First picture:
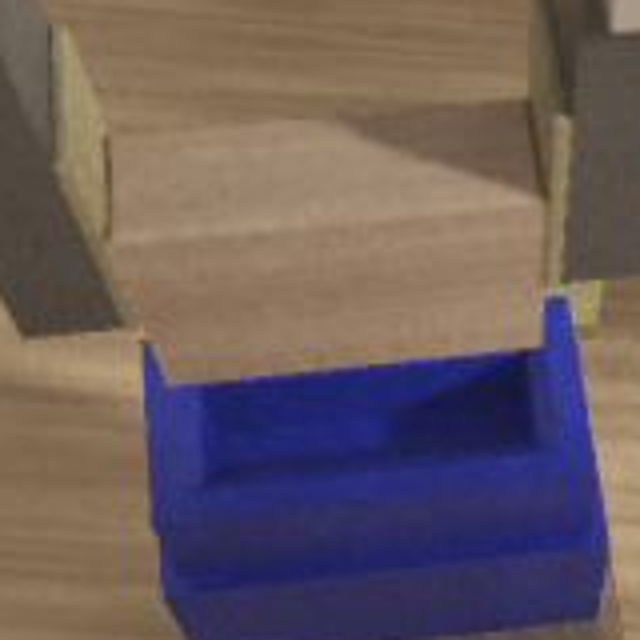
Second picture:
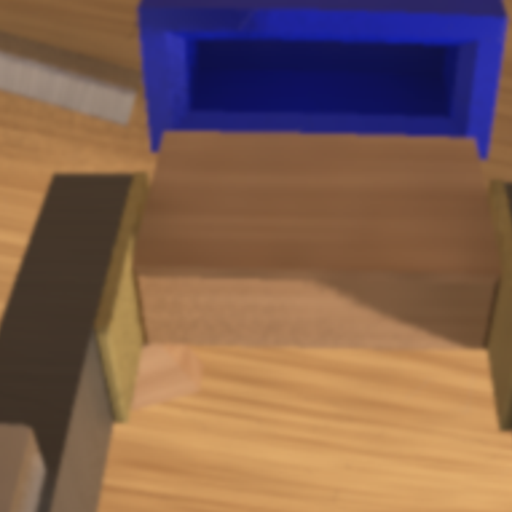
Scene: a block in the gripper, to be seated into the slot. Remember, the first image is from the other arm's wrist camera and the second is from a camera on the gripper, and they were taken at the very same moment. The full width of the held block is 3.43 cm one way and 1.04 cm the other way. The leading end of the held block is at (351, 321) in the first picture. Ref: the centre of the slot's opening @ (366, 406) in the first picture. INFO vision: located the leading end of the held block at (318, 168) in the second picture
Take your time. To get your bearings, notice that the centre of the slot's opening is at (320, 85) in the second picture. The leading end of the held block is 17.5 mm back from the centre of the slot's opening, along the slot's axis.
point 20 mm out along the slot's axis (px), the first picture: (348, 304)
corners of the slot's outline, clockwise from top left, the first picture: (194, 378), (525, 342), (540, 435), (200, 473)
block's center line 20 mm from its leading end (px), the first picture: (328, 191)
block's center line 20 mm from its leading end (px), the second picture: (316, 290)
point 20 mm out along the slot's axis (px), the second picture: (318, 179)
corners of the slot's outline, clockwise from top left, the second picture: (181, 46), (461, 52), (452, 125), (187, 119)
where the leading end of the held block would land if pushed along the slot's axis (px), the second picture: (320, 87)
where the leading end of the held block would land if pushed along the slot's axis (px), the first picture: (367, 409)
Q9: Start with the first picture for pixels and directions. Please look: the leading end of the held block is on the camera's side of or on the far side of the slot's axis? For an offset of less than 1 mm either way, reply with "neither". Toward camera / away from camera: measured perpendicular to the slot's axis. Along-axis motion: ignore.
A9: neither
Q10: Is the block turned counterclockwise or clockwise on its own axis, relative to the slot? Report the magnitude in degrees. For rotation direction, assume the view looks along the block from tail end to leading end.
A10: 0°
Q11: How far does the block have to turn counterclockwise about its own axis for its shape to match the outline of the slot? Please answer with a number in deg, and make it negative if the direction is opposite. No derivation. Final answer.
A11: 0
